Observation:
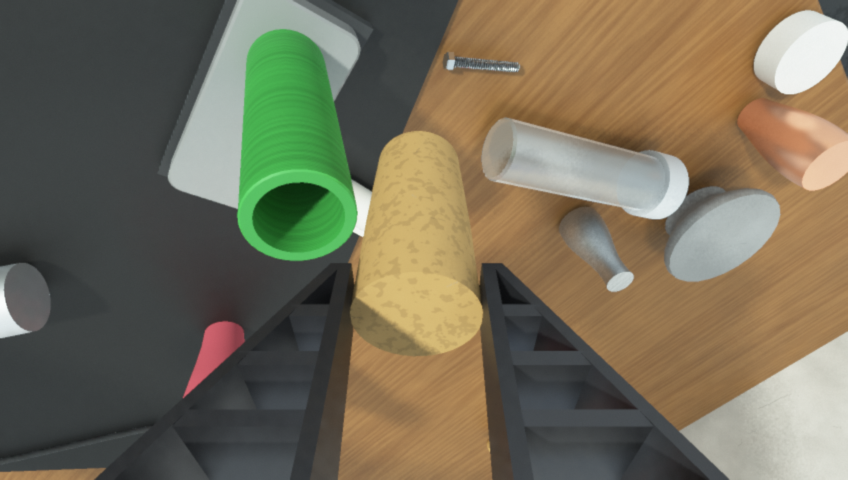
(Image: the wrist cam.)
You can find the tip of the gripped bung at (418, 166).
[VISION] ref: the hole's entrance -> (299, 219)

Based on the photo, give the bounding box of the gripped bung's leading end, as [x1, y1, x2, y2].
[379, 131, 458, 197]
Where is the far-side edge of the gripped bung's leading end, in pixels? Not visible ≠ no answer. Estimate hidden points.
(422, 197)
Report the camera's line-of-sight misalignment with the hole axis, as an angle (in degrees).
39
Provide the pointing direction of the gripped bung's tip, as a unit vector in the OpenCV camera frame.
[0.00, -0.67, 0.74]
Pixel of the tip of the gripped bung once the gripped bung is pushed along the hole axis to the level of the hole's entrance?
(416, 160)
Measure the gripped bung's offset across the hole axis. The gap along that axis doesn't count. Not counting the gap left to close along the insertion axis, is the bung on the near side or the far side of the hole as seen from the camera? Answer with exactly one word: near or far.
near
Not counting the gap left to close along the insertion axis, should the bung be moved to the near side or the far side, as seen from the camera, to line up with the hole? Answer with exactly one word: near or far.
far
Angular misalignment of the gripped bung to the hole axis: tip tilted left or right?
right
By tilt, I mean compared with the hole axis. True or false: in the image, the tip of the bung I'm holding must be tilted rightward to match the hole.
False
